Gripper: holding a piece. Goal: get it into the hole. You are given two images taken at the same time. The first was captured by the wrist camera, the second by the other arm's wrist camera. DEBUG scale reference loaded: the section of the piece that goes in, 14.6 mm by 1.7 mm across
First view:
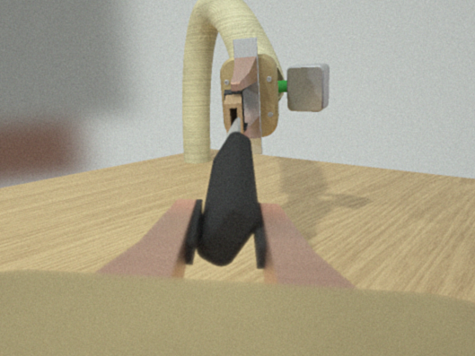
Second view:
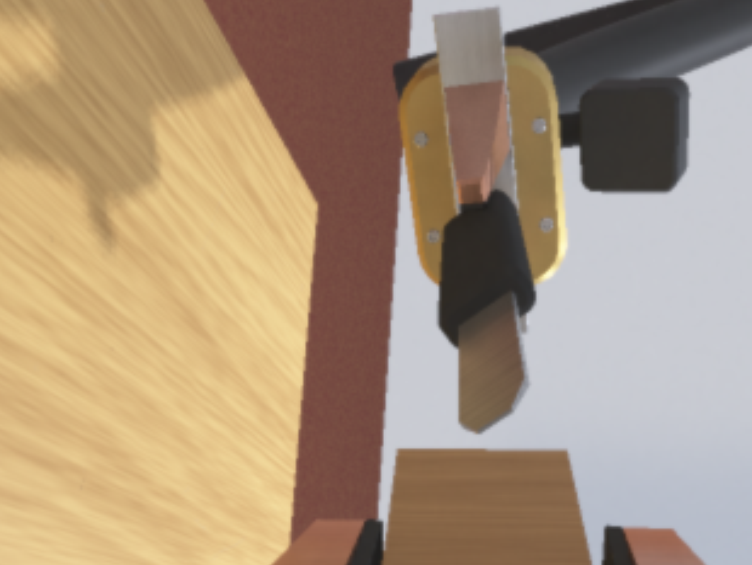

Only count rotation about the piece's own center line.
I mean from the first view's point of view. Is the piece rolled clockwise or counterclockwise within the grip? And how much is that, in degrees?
Clockwise, 29°

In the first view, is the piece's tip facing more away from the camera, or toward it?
Away

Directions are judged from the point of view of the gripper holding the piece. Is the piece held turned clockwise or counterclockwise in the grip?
Clockwise
